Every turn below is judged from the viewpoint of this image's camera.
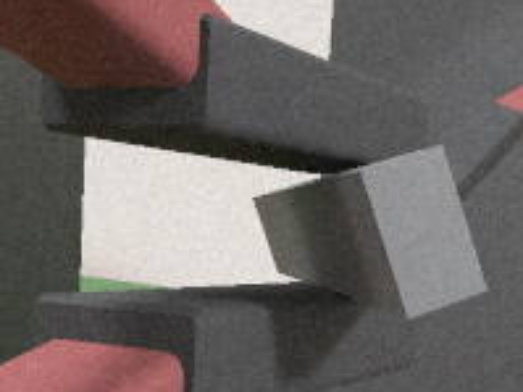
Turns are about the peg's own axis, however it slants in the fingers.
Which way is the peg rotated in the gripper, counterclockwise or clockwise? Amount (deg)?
Counterclockwise, 21°
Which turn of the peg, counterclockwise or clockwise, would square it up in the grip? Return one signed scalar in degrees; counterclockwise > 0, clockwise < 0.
-21
